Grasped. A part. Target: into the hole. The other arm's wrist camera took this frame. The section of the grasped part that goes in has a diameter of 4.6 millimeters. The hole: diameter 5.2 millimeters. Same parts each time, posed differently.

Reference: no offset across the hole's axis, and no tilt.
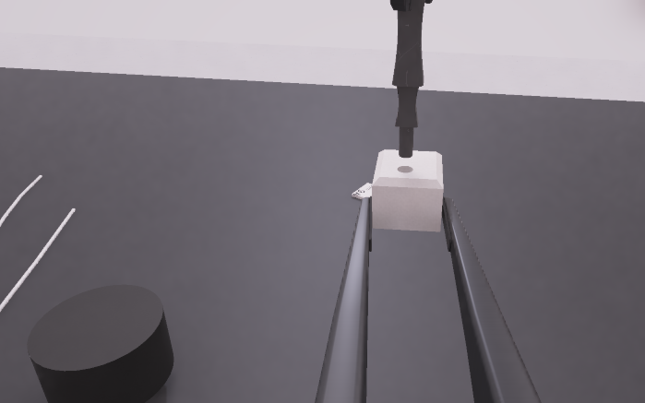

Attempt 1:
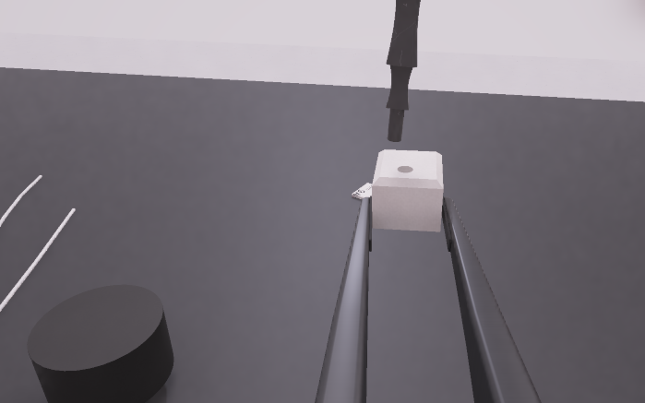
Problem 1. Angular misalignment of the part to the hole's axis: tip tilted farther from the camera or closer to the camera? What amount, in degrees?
Closer, 4 deg
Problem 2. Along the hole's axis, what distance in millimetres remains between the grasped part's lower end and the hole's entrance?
10 mm

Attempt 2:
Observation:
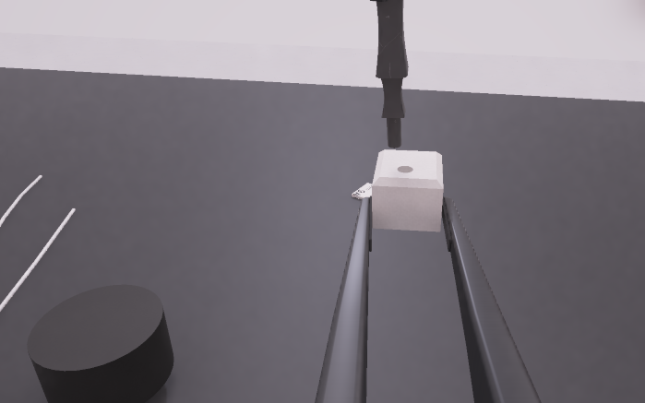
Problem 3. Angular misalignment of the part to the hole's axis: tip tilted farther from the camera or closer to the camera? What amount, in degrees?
Farther, 4 deg
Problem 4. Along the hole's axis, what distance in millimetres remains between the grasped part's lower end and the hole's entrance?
8 mm

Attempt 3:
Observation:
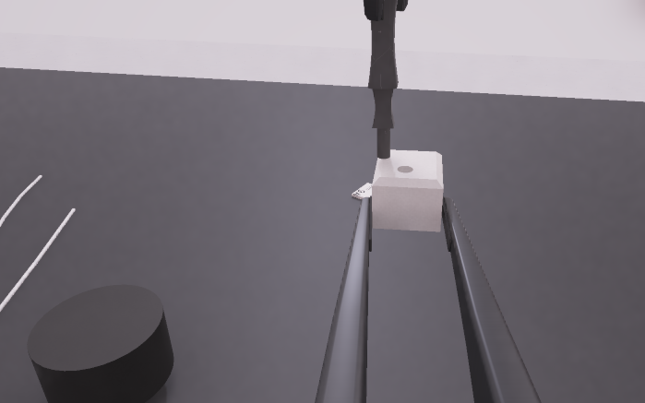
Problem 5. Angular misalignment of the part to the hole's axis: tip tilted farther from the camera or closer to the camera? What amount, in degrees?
Closer, 5 deg
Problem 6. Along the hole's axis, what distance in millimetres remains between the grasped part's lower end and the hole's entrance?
0 mm

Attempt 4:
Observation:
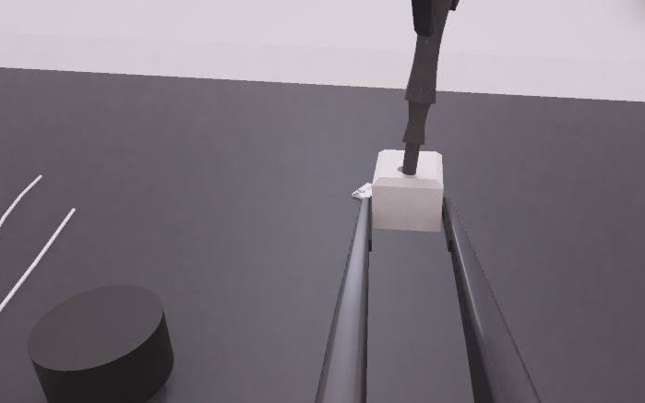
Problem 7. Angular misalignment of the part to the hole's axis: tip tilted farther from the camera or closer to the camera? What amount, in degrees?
Closer, 5 deg
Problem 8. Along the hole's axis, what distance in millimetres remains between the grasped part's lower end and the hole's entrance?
0 mm
